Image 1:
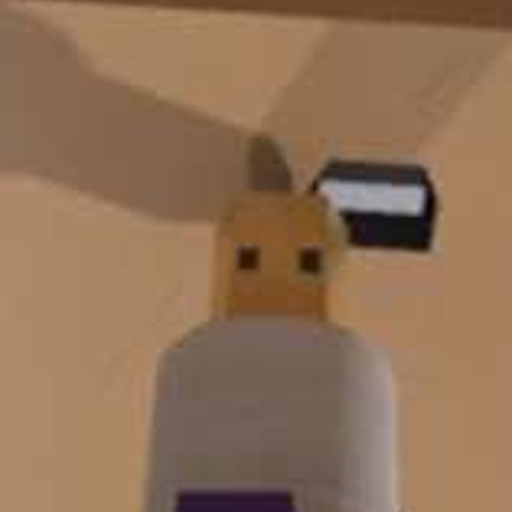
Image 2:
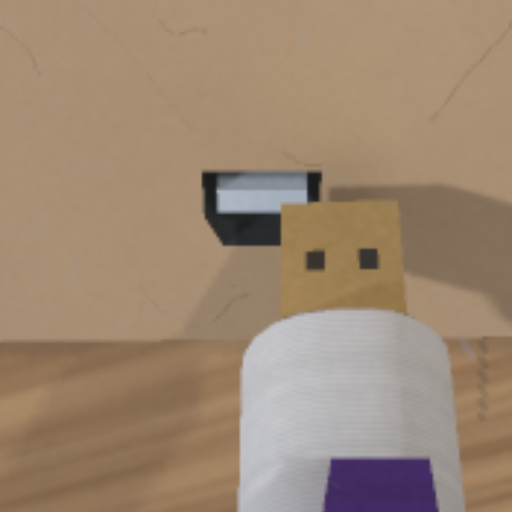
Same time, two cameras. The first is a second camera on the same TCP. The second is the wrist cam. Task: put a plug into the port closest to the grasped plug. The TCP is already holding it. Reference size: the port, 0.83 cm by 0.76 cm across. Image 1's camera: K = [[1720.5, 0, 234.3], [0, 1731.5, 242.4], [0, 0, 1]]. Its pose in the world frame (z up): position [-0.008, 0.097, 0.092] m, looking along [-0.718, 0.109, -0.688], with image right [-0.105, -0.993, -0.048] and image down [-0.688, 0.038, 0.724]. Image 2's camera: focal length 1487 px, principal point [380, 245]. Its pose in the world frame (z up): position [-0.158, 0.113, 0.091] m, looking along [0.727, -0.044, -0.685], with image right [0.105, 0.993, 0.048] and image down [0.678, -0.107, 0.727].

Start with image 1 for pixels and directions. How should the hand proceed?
Turn the plug 2° clockwise, as seen from its rear end. Move the plug 5.5 mm to the right. Then slide it straight in.
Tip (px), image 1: [281, 232]
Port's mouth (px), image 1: [371, 206]
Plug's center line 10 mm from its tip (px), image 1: [275, 360]
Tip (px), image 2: [340, 235]
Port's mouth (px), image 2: [262, 209]
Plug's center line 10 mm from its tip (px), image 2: [345, 345]
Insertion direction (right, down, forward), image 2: [-0.05, -0.73, 0.68]
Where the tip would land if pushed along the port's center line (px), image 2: [339, 208]
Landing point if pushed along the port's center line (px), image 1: [282, 201]
